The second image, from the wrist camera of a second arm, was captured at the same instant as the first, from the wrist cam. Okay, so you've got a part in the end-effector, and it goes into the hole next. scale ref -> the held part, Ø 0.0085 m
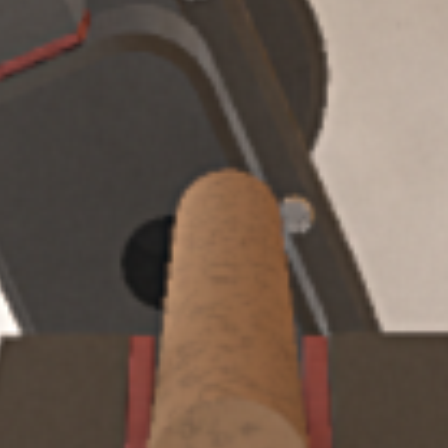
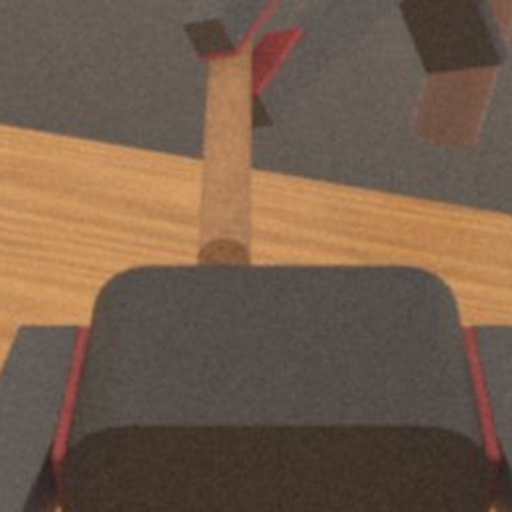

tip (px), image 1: (228,222)
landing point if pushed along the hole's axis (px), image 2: (215,402)

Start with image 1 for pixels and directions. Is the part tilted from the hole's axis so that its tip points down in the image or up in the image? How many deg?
0 degrees
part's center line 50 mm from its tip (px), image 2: (228,105)
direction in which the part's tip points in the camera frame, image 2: [0.02, 0.58, -0.81]

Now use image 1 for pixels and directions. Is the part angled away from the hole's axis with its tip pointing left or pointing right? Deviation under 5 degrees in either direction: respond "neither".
neither
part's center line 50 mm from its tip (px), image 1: (228,355)

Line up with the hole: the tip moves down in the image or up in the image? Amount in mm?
down, 9.8 mm
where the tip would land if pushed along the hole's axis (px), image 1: (221,160)
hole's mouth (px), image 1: (169,263)
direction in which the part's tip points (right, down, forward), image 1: [-0.01, -0.12, 0.99]
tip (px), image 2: (223,260)

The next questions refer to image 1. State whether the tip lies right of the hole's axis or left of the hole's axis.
right

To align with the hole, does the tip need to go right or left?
left
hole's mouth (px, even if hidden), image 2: (267,354)
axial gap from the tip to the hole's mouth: 33.0 mm
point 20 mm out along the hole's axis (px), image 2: (267,265)

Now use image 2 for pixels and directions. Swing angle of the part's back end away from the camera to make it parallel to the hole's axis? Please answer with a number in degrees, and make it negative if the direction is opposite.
1
